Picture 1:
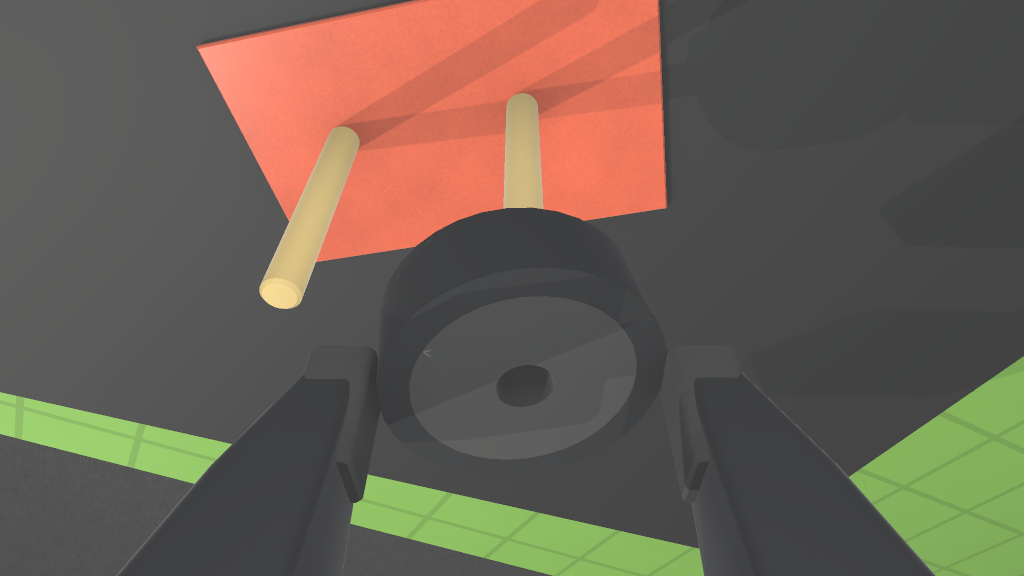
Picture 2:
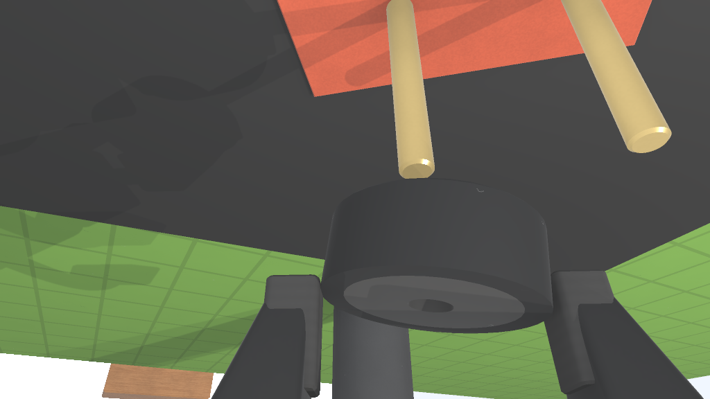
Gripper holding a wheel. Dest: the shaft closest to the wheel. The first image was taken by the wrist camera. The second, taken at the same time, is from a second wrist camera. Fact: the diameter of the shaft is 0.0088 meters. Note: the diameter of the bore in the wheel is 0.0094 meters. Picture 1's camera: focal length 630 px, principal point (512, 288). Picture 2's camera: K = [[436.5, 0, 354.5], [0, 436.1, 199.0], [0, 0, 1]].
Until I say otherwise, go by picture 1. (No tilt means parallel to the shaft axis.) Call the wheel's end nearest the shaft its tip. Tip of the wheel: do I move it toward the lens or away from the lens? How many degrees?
Toward the lens, 5°
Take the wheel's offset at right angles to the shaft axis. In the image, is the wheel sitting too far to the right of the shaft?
No
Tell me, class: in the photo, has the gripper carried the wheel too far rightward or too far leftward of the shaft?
It has carried it too far leftward.
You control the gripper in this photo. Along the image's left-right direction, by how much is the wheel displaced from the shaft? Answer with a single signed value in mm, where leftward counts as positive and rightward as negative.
+2.5 mm
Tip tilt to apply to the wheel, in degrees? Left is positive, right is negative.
-8°
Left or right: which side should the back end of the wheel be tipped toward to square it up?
Left
